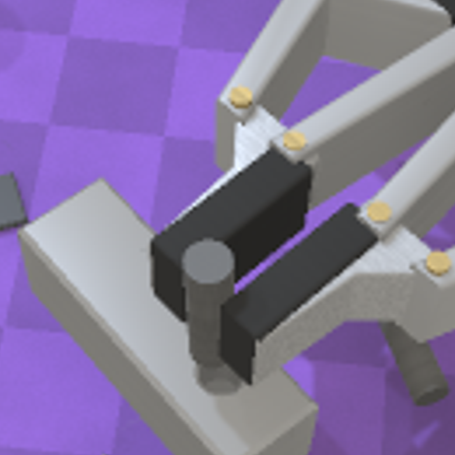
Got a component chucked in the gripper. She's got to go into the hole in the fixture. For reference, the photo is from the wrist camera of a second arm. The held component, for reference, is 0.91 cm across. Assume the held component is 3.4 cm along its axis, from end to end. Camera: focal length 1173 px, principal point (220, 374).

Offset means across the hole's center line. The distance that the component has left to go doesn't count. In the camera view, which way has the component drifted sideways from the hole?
To the left
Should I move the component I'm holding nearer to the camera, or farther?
I should move it farther.
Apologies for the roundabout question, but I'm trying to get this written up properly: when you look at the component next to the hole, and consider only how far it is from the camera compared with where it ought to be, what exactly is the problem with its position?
It's too close to the camera
